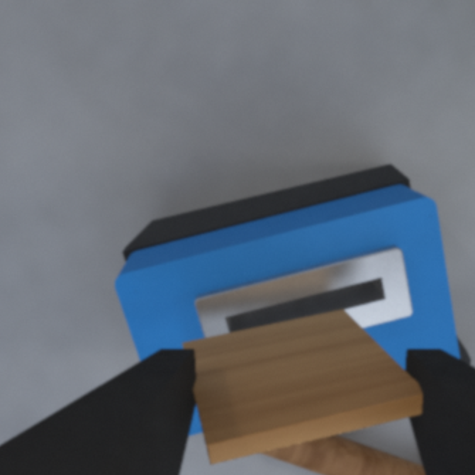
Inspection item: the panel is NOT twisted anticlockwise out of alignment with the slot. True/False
True

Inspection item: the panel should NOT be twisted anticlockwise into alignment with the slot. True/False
False

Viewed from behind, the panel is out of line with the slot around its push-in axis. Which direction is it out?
Clockwise

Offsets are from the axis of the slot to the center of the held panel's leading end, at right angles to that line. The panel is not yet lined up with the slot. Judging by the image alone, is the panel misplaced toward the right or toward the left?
Toward the left

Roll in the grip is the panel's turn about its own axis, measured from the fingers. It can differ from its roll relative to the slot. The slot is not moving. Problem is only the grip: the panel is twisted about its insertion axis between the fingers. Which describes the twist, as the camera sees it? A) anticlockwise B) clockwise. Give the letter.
A

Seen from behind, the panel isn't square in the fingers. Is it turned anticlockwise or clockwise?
anticlockwise

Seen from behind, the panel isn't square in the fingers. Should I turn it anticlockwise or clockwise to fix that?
clockwise

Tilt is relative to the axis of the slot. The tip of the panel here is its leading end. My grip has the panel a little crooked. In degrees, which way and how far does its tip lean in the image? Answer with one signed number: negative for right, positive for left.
7°

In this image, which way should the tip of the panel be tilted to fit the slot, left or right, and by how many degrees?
Right, 7 degrees

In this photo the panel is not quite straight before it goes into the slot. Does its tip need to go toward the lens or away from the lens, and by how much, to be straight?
Away from the lens, 3°

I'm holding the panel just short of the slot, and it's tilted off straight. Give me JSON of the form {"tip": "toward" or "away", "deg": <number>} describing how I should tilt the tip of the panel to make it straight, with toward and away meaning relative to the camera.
{"tip": "away", "deg": 3}

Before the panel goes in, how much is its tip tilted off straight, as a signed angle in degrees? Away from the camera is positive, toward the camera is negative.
-3°
